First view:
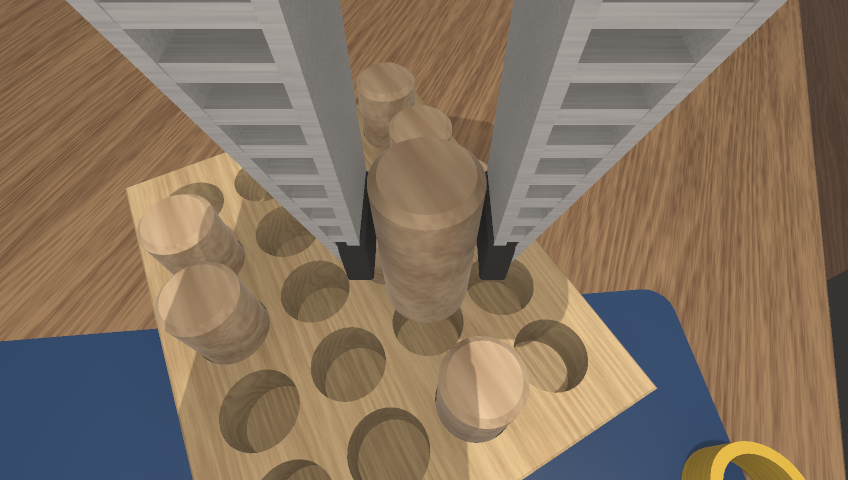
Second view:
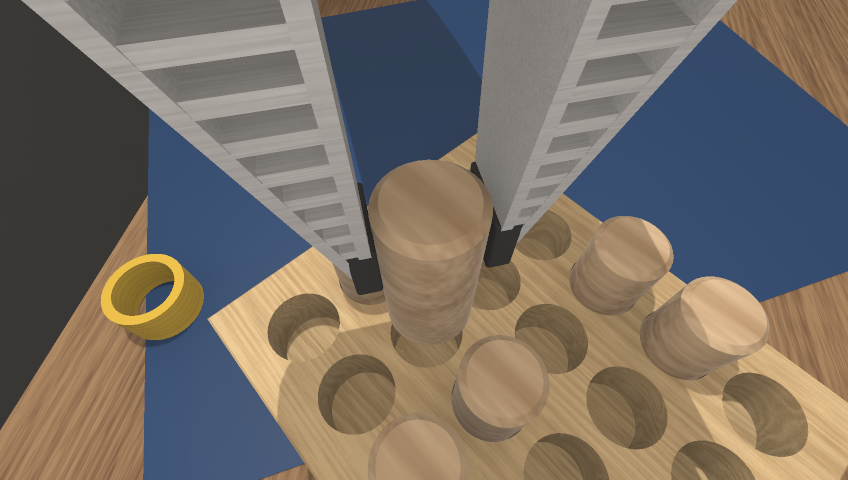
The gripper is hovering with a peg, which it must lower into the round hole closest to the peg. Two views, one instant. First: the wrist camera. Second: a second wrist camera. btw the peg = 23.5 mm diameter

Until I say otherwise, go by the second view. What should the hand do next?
Shift the peg 1 mm to the left and 1 mm away from the viewer. Then push it straight in.
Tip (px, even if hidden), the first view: [426, 287]
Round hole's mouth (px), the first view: [428, 321]
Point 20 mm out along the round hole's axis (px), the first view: [428, 296]
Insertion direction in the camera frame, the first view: [0.00, 0.52, 0.86]
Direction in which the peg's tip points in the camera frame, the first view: [0.00, 0.52, 0.86]
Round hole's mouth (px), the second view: [426, 331]
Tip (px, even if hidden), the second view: [429, 307]
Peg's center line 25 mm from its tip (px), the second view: [429, 265]
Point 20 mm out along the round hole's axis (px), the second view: [426, 308]
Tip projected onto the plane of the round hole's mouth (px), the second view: [428, 335]
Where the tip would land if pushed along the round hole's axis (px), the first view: [426, 317]
